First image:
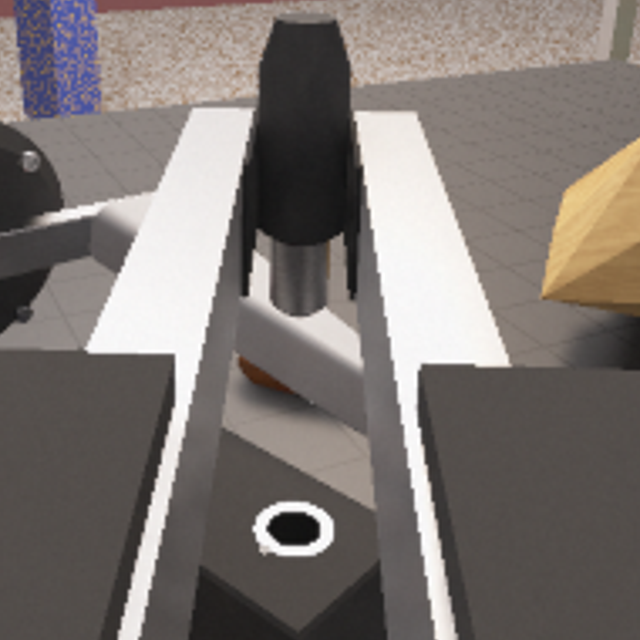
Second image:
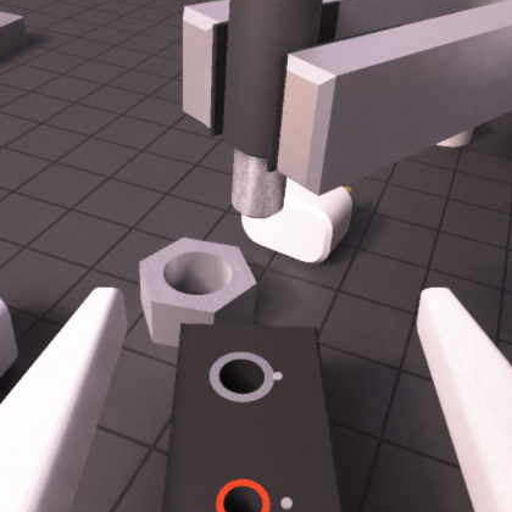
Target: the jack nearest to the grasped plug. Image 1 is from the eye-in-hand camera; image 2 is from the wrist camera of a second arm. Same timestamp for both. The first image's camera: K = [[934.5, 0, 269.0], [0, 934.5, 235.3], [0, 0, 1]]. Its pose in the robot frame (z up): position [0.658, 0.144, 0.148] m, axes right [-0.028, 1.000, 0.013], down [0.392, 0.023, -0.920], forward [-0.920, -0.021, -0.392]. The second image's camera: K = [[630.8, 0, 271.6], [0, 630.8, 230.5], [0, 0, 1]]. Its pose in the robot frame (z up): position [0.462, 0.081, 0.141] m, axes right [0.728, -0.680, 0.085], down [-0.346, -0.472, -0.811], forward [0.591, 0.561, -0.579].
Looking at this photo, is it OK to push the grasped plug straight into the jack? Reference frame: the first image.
Yes. It's lined up and straight, so push it straight in.
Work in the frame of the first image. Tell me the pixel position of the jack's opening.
(294, 528)
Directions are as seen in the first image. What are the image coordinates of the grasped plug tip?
(298, 308)
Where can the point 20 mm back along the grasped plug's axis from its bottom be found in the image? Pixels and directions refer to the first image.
(301, 188)
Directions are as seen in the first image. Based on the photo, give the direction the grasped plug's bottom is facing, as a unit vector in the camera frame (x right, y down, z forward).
[-0.01, 0.92, 0.39]
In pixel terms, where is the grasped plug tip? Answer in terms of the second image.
(257, 208)
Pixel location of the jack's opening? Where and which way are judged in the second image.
(241, 376)
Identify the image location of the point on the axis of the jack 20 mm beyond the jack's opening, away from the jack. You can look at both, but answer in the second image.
(247, 307)
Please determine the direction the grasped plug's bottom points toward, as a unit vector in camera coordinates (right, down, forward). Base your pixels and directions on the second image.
[-0.09, 0.81, 0.58]
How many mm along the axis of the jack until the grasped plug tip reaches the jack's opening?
43.5 mm
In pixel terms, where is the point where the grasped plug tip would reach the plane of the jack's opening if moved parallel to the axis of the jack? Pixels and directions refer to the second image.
(242, 376)
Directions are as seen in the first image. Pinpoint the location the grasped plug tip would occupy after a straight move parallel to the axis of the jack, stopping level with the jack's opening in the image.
(292, 528)
